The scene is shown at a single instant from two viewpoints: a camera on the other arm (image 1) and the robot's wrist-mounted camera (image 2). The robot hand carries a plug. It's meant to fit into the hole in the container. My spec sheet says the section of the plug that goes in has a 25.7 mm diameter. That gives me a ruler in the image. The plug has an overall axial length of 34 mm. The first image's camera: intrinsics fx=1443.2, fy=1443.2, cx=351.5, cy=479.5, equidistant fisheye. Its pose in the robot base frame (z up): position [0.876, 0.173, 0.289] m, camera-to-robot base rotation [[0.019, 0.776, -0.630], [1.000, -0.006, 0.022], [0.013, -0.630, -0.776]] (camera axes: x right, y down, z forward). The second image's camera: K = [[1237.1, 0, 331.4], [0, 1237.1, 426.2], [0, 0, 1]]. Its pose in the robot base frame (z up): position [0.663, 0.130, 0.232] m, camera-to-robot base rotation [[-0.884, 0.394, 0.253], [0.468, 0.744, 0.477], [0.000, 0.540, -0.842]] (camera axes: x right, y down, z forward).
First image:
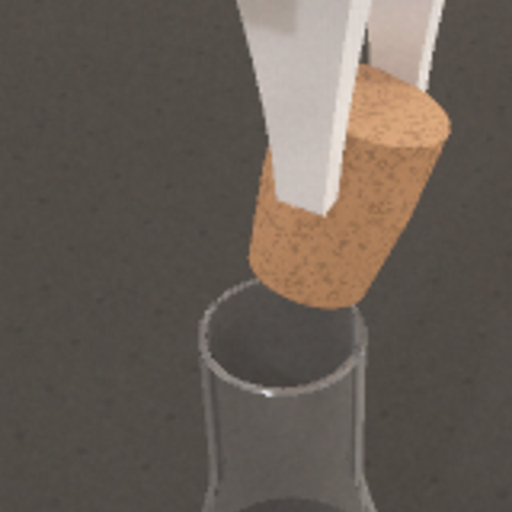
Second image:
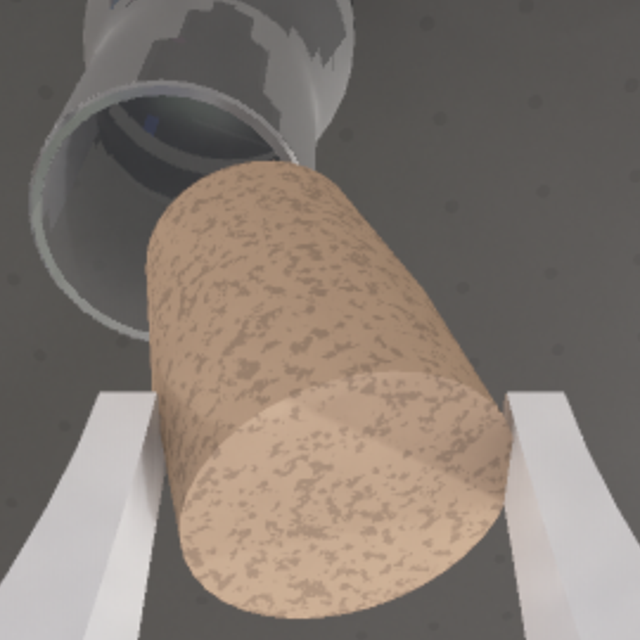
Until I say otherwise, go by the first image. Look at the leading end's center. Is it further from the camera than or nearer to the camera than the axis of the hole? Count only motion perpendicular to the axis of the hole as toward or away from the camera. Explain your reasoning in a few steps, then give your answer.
The first image: leading end at [308, 270], hole at [282, 331]
The second image: leading end at [254, 256], hole at [170, 222]
Let g be the gap along the axis, d the offset away from the first image's camera, and s the offset to the right in the first image
s ≈ 4.7 mm
In the first image it looks 10.4 mm out along the axis: 0.71 g + 0.71 d - 0.01 s = 10.4
In the second image it looks 0.8 mm out along the axis: 0.41 g - 0.67 d + 0.62 s = 0.8
Solving: g = 7.2 mm, d = 7.5 mm
Answer: Further

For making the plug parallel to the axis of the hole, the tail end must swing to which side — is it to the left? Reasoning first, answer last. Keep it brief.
Leading end at [308, 270]
30 mm back along its center line: [361, 121]
If it were straight, that would be at [306, 130]
The difference has a component of 56.2 px to the right
At about 6.31 px/mm, that's 56.2 / 6.31 = 8.9 mm
Its tail end leans asin(8.9 / 30) = 17° that way, so its leading end points to the left
Answer: Yes

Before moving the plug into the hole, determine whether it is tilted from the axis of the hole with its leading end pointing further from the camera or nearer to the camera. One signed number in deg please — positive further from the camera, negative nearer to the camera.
-9

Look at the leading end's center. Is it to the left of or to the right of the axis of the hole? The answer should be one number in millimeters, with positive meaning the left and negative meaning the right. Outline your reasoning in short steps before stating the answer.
Leading end at [308, 270], hole at [282, 331]
Gap along the axis ≈ 7.2 mm
Pushed straight in, it lands at [308, 300]
Its miss has a component of 27.1 px to the right
Scale that way ≈ 5.79 px/mm
Offset = 27.1 / 5.79 = 4.7 mm
Answer: -4.7
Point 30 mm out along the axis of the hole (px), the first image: [278, 196]
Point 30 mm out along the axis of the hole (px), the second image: [130, 370]
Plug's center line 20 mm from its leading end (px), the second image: [307, 390]
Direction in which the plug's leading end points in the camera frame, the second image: [-0.27, -0.67, 0.69]
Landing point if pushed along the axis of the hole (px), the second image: [258, 226]
